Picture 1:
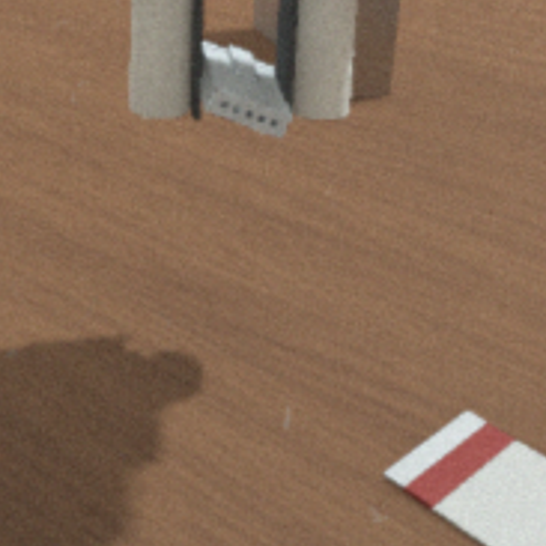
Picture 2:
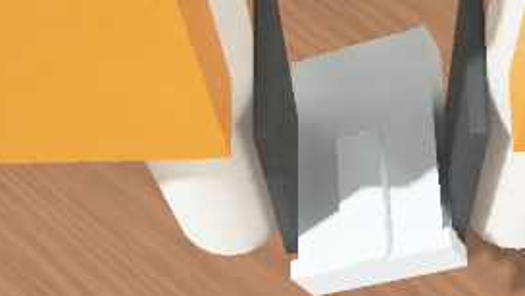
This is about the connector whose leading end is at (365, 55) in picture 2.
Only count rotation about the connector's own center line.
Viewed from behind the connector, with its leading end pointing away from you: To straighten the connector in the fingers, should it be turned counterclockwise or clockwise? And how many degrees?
21 degrees clockwise
